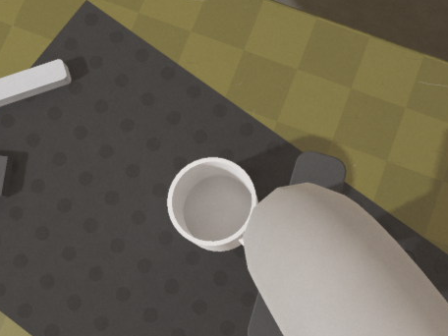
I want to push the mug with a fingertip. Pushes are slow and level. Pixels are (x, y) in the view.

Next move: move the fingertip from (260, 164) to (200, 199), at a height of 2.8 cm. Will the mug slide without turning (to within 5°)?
No
